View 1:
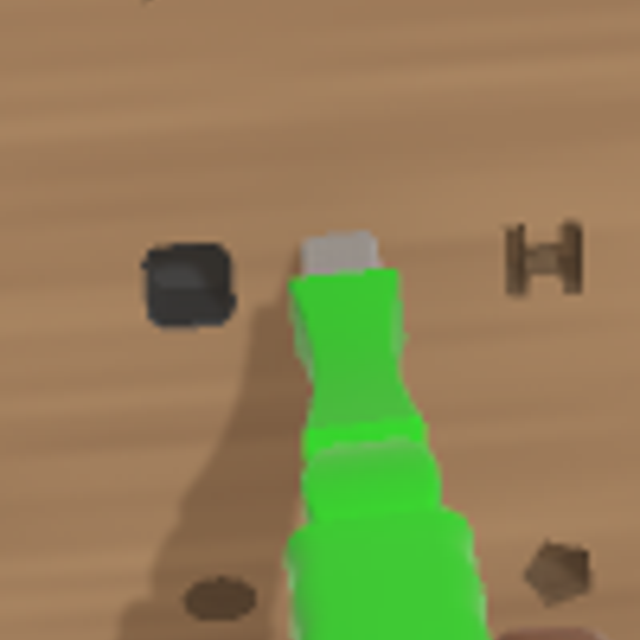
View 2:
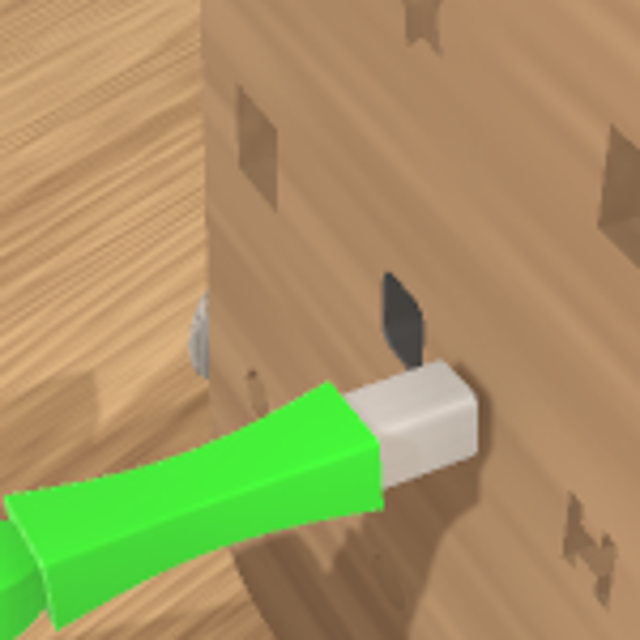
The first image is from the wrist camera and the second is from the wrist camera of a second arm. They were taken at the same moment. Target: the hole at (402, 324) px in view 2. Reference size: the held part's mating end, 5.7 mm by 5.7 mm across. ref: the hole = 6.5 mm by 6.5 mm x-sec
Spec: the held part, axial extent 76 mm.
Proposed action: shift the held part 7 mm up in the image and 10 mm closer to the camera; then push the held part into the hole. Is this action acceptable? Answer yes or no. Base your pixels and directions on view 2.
No. That move goes the wrong way. Swing the held part's tail end 4° up in the image, pivoting on its tip. Move the held part 7 mm up in the image and 10 mm farther from the camera. Then guide it straight in.
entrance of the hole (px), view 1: (189, 286)
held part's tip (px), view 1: (341, 266)
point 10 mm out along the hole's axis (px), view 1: (186, 334)
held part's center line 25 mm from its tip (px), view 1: (361, 416)
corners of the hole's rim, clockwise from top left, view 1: (143, 249), (227, 243), (234, 322), (150, 328)
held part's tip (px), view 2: (459, 406)
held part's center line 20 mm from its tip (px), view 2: (198, 501)
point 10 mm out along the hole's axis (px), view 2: (279, 357)
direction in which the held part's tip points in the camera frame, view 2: [0.90, -0.33, 0.27]
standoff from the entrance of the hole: 1 mm
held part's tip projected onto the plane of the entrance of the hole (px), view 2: (477, 401)
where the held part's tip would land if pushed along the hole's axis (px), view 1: (340, 260)
